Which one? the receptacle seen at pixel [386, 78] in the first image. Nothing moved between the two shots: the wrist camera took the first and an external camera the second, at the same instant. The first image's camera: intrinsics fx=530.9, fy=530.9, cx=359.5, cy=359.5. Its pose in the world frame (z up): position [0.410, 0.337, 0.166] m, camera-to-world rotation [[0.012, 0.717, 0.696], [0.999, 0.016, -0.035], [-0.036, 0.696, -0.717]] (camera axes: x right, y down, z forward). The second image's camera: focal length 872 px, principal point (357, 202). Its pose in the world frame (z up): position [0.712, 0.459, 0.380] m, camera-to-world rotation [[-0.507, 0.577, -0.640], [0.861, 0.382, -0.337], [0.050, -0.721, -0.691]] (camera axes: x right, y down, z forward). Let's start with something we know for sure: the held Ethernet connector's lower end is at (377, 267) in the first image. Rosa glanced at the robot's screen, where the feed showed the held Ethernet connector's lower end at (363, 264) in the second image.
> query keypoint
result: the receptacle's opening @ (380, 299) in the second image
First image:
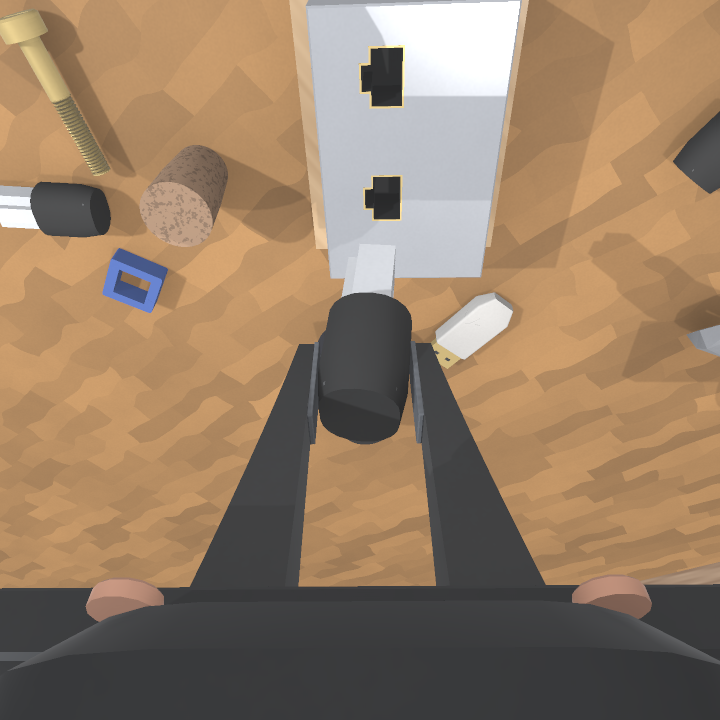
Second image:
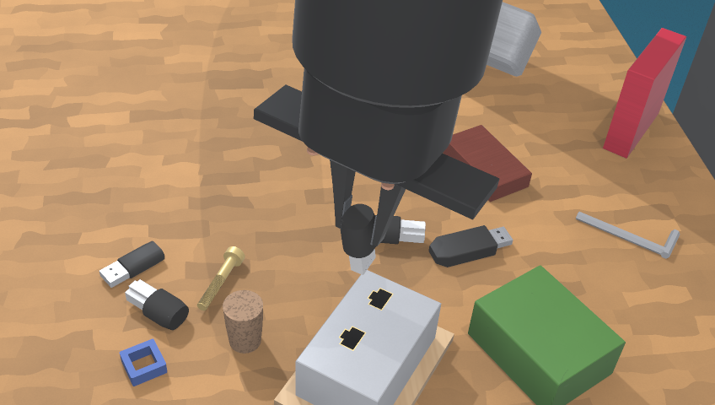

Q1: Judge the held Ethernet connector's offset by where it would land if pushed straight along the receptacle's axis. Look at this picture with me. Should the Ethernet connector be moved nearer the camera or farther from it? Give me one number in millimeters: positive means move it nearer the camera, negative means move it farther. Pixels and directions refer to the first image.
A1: +20.4 mm

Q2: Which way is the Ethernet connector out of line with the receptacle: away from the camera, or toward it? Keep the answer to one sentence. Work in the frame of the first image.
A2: It is out of line away from the camera.
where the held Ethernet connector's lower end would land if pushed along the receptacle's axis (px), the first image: (379, 166)
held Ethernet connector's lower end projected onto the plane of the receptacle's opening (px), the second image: (358, 324)
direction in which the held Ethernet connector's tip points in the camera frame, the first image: [0.10, -0.79, 0.61]
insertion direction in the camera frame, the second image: [-0.05, 0.72, 0.69]
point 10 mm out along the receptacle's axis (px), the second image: (382, 286)

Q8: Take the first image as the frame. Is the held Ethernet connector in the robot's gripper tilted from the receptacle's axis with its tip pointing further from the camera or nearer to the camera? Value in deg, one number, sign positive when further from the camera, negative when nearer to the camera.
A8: -8

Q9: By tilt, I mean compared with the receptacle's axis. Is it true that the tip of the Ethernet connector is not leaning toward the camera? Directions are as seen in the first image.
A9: No
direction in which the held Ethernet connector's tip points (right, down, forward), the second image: [0.08, 0.66, 0.75]
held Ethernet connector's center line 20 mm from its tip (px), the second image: (360, 236)
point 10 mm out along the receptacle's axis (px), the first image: (386, 92)
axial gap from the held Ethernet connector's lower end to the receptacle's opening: 44.9 mm
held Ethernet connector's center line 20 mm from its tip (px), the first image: (367, 347)

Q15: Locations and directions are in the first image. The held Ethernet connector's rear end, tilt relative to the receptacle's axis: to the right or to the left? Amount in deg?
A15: 4° left

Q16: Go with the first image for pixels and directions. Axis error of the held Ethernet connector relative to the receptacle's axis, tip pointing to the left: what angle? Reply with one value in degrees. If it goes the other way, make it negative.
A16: -4

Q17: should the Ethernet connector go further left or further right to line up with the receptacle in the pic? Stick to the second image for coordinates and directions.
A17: further right

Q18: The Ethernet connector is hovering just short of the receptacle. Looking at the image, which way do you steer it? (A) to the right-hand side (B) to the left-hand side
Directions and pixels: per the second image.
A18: A
